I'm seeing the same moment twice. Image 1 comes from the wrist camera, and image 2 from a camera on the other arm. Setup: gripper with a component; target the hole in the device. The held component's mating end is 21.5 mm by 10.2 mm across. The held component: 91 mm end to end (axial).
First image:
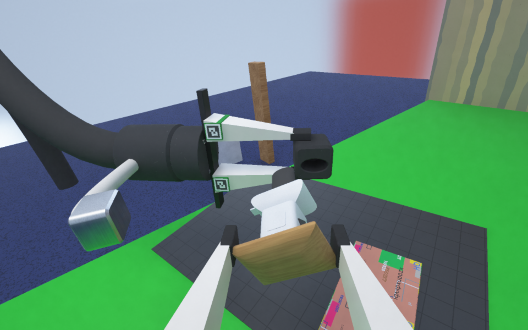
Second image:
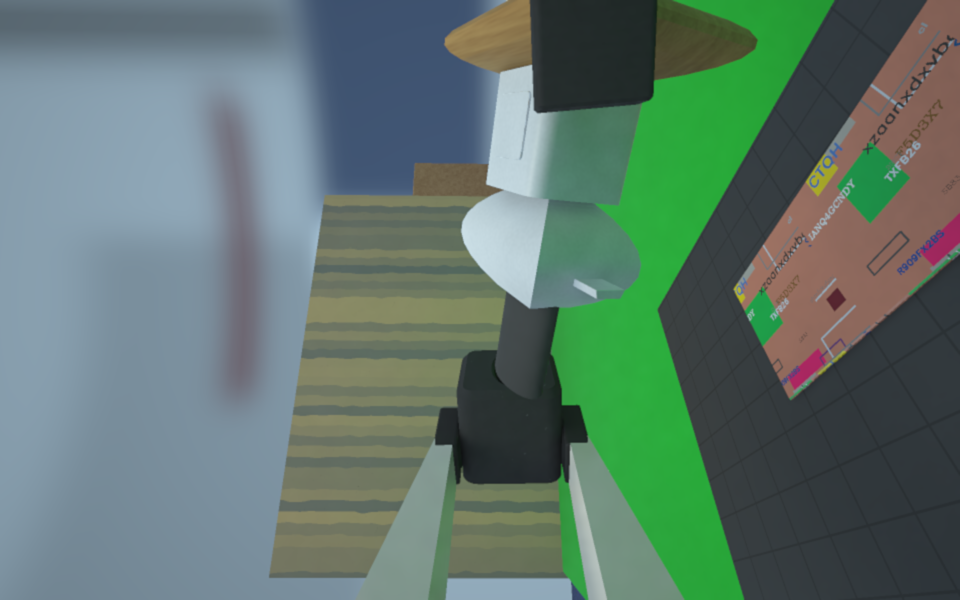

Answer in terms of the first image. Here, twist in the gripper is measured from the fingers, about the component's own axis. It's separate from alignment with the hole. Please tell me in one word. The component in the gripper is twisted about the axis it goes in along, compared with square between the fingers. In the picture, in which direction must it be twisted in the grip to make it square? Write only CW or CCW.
CW

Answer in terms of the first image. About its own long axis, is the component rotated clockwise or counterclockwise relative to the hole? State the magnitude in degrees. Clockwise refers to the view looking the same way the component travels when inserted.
counterclockwise, 25°

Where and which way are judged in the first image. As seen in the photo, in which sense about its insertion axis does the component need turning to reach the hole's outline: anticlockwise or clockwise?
clockwise

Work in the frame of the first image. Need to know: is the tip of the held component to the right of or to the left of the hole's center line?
left

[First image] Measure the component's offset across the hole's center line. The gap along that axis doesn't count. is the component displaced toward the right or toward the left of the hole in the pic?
toward the left

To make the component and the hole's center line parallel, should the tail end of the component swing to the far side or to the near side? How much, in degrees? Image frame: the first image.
near side, 10°
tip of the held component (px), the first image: [282, 172]
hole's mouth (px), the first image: [314, 165]
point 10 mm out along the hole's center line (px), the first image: [315, 170]
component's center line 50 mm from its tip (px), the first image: [284, 214]
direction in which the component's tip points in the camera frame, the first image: [0.04, -0.59, 0.81]
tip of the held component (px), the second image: [517, 379]
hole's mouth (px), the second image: [512, 367]
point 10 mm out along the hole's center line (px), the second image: [511, 341]
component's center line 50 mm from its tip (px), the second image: [548, 200]
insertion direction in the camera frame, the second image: [0.05, 0.95, 0.32]
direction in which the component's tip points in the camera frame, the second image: [-0.13, 0.94, 0.32]
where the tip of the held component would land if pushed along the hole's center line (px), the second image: [518, 414]
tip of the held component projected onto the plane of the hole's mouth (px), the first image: [282, 167]

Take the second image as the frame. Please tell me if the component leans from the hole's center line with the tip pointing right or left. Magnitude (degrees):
left, 10°

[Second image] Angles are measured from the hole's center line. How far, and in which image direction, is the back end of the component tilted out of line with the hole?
10° to the right
